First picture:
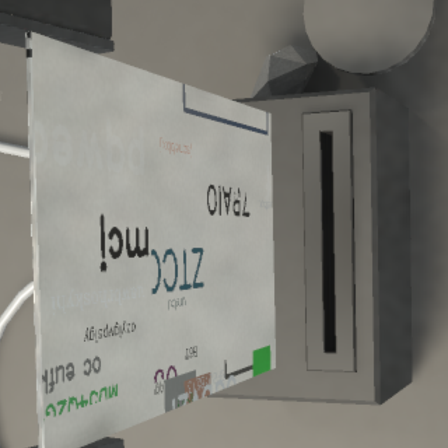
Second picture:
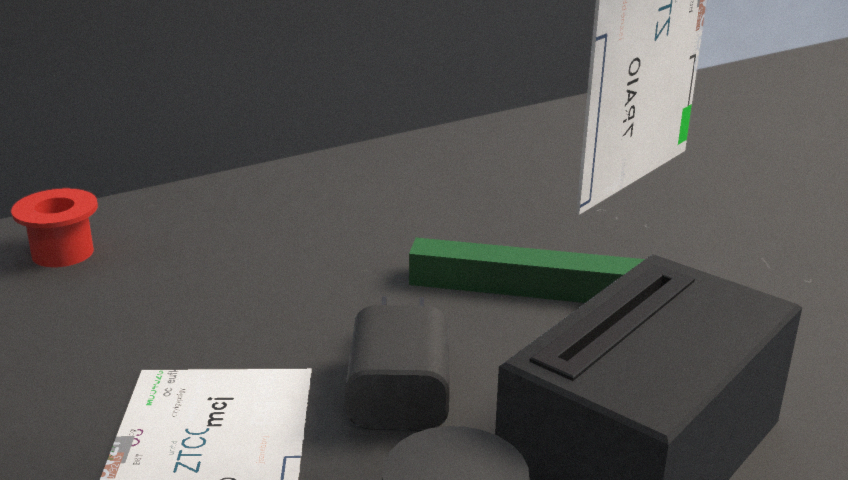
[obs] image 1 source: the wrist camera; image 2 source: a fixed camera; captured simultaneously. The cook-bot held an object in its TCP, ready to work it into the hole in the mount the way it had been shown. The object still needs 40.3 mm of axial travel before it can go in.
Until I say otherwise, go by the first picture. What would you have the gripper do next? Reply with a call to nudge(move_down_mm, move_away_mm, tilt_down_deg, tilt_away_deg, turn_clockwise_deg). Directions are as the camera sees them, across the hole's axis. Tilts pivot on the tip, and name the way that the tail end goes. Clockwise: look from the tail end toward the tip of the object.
nudge(0.4, -0.4, 0, 0, 0)

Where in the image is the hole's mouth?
(328, 242)

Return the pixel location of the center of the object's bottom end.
(271, 241)

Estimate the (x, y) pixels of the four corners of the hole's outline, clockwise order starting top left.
(320, 131), (331, 130), (335, 352), (324, 352)

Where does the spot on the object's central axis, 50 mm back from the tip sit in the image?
(164, 244)

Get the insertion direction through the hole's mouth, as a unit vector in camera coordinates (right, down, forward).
[0.37, -0.04, 0.93]

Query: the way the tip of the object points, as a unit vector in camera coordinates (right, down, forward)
[0.37, -0.04, 0.93]

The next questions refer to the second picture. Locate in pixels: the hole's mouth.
(618, 314)

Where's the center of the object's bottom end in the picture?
(634, 180)

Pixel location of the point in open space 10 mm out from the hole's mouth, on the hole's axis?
(621, 282)

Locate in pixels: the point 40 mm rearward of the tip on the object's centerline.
(653, 25)

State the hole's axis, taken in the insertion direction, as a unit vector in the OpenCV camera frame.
[-0.01, 0.89, 0.46]

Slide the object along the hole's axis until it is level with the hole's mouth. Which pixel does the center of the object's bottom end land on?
(618, 315)

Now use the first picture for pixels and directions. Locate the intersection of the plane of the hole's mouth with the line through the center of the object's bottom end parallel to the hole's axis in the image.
(326, 240)
